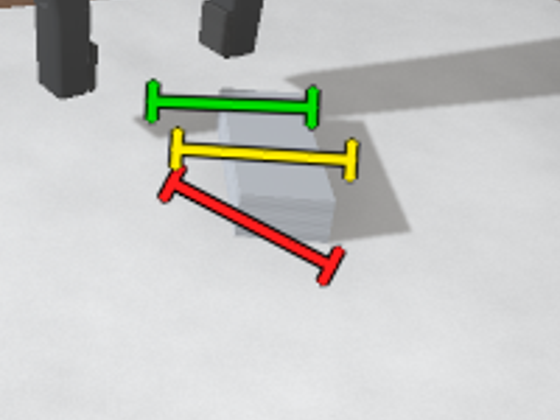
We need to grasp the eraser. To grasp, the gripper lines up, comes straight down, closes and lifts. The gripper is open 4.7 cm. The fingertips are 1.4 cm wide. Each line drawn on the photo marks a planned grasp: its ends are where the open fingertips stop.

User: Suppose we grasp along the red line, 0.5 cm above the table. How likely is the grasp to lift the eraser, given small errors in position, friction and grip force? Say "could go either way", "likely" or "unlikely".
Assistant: unlikely
